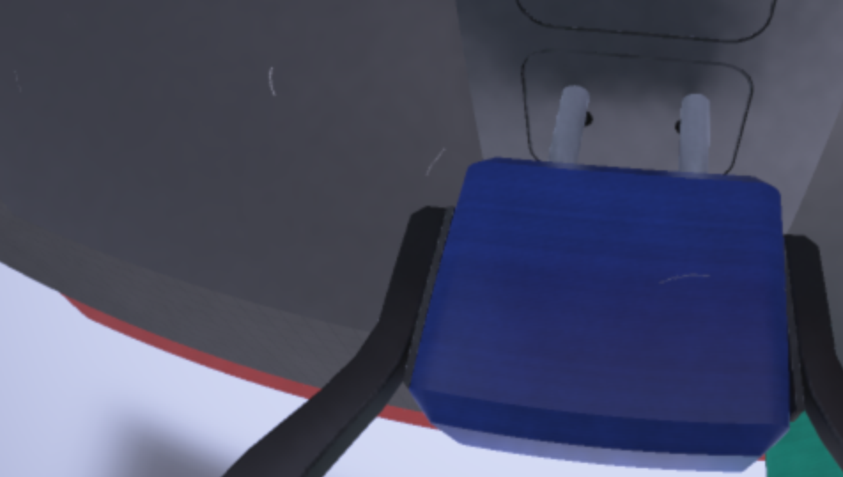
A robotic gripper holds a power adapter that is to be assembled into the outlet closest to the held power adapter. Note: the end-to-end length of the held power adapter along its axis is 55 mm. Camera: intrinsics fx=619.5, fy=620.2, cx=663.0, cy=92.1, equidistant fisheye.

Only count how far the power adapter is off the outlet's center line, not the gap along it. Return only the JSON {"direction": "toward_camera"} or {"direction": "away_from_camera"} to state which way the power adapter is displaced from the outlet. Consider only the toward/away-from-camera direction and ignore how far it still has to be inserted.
{"direction": "toward_camera"}
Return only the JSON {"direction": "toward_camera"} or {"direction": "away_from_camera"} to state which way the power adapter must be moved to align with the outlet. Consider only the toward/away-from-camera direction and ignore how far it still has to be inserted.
{"direction": "away_from_camera"}
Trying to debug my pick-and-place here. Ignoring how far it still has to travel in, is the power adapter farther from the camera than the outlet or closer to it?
Closer
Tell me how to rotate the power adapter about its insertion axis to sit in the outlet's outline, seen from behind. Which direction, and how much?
Clockwise, 3 degrees
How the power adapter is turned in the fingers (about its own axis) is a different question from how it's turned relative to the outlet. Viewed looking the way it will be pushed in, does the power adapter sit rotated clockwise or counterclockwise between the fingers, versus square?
counterclockwise
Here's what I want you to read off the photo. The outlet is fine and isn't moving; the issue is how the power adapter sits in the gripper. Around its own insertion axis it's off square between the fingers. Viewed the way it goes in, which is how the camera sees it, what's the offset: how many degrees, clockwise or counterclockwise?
4 degrees counterclockwise
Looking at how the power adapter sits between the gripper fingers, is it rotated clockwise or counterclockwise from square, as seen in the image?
Counterclockwise
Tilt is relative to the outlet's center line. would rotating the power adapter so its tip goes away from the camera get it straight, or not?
yes
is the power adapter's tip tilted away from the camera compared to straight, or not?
no
